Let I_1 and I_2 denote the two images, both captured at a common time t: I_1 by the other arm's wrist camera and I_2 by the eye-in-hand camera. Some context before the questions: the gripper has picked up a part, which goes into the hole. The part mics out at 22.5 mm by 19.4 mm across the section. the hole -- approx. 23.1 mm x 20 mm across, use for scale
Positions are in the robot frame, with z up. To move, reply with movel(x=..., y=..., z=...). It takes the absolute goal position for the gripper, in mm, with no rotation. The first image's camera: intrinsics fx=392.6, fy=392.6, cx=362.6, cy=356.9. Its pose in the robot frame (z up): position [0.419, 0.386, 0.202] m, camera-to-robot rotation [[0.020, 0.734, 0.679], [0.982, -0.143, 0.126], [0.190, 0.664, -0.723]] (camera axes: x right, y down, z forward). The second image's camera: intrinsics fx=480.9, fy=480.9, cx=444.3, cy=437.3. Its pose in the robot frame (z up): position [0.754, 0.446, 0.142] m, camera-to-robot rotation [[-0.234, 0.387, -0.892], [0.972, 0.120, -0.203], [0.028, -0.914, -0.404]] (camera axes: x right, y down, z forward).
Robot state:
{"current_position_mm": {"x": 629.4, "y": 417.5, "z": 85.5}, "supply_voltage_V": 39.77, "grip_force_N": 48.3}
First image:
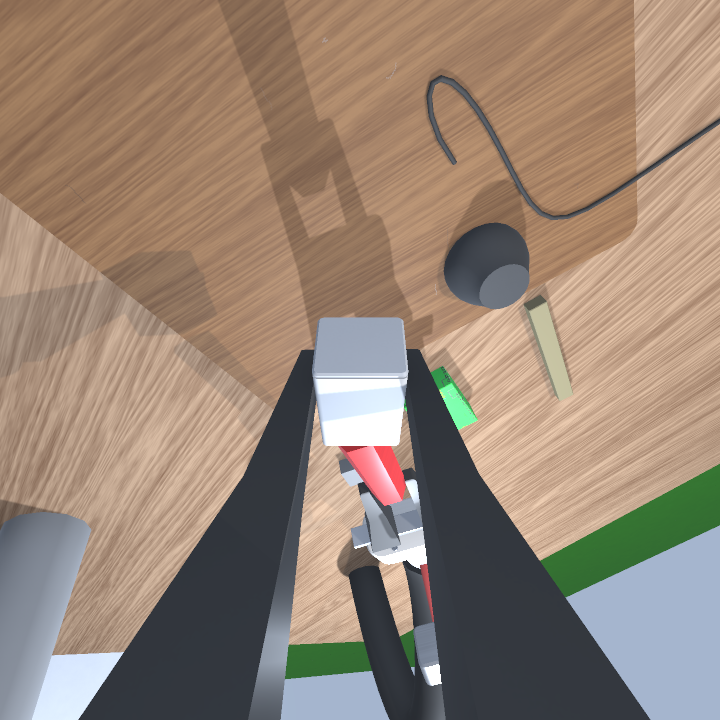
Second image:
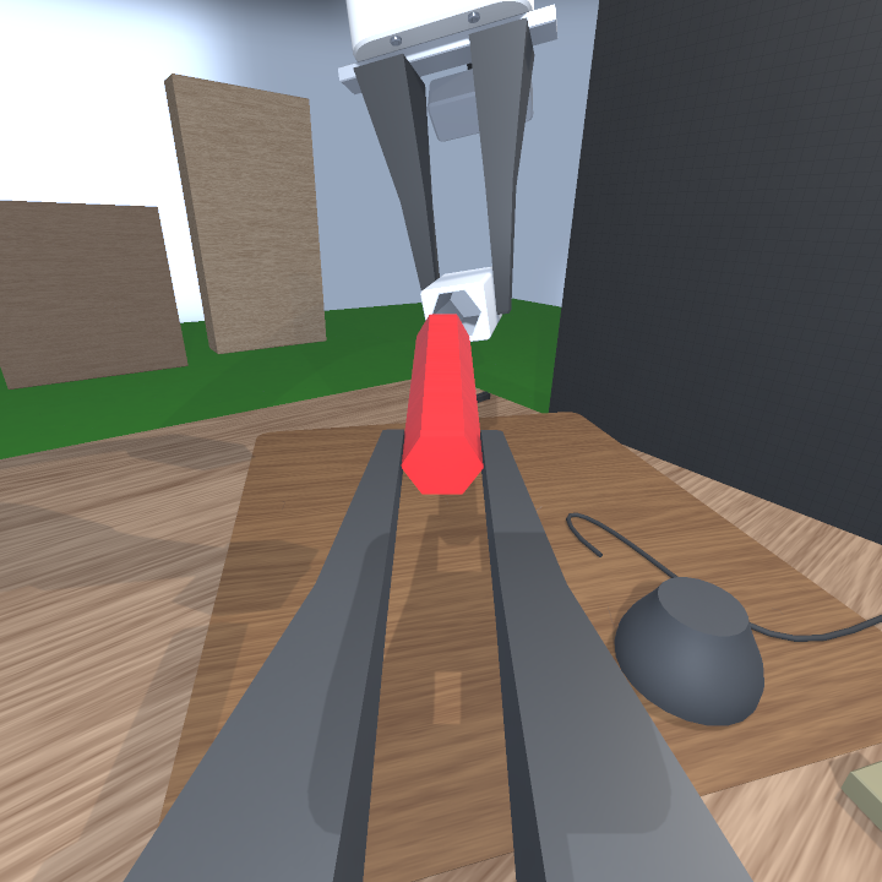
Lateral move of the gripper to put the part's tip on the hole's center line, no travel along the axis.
movel(x=629.9, y=419.3, z=90.6)

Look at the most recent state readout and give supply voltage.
39.77 V

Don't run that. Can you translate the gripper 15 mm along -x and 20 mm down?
movel(x=614.4, y=417.5, z=65.5)
